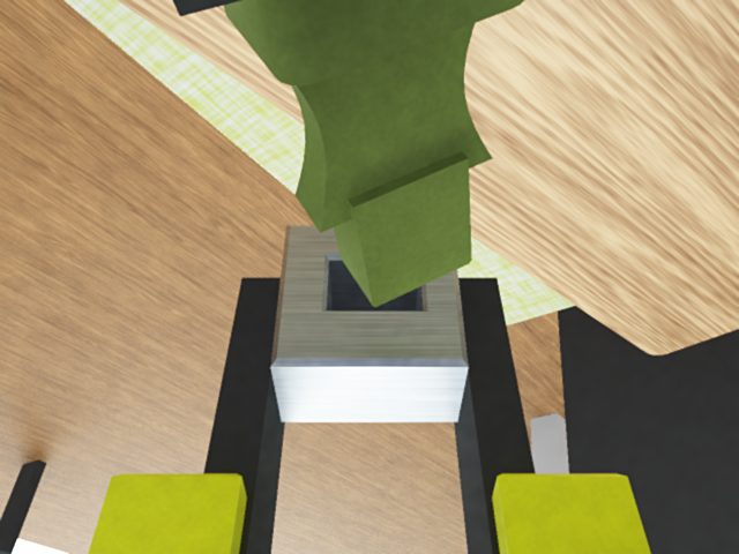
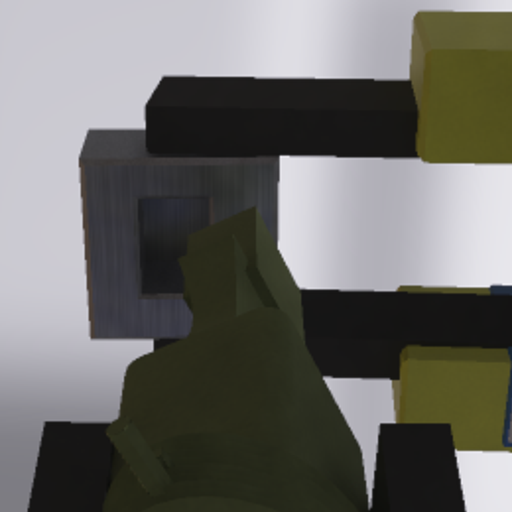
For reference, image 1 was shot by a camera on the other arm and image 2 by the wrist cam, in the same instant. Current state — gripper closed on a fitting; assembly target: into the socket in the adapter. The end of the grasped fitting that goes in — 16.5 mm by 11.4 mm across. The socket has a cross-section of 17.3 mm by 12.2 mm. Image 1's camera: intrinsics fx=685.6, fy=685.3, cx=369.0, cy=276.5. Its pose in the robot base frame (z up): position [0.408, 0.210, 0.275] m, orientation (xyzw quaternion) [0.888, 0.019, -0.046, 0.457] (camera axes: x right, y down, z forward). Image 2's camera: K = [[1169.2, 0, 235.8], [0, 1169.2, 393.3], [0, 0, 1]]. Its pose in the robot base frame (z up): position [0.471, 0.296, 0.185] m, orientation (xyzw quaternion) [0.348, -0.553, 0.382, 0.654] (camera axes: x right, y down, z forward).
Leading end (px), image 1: (405, 262)
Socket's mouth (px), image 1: (374, 281)
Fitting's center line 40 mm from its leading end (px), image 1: (371, 13)
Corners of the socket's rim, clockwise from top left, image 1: (328, 257), (420, 257), (423, 308), (326, 308)
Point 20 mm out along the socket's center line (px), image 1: (375, 201)
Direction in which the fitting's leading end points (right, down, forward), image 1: [0.13, 0.67, 0.73]
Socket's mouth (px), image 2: (174, 248)
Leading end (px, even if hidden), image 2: (245, 261)
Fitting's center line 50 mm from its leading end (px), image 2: (246, 460)
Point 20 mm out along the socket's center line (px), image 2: (172, 293)
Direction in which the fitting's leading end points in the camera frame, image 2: [0.00, -0.57, 0.82]
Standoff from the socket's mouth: 18.1 mm
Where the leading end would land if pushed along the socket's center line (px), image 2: (241, 222)
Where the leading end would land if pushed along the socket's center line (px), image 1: (401, 332)
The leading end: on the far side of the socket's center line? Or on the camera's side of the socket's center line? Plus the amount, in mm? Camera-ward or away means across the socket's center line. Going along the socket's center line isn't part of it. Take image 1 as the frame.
Camera's side, 11.3 mm
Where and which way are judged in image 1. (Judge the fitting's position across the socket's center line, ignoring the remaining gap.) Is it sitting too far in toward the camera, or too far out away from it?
Too far in toward the camera
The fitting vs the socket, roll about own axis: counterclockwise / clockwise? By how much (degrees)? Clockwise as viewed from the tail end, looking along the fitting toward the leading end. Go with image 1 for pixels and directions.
Counterclockwise, 26°
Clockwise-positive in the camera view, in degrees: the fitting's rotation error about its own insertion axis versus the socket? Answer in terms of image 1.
-26°
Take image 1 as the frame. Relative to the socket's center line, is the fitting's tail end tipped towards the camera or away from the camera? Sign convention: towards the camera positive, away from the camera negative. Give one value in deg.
-1
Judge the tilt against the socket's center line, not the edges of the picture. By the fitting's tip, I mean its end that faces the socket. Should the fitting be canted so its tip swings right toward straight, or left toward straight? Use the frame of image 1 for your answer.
Left
